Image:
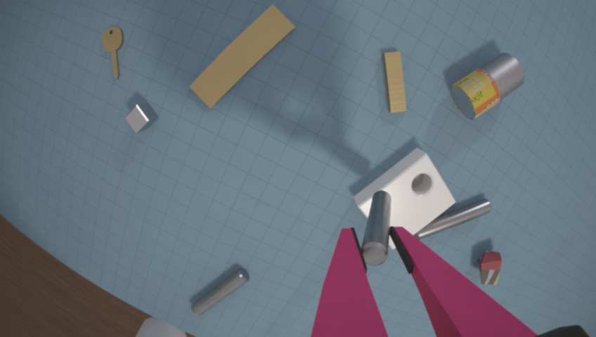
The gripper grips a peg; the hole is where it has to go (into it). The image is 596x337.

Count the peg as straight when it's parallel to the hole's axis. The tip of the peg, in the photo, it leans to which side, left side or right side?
right
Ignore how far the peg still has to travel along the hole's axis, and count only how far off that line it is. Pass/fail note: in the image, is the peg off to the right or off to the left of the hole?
Off to the left
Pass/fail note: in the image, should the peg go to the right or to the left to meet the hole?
To the right
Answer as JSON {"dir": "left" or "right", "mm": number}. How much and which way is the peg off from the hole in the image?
{"dir": "left", "mm": 37}
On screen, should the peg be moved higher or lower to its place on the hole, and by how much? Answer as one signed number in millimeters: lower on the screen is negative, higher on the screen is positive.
+7 mm
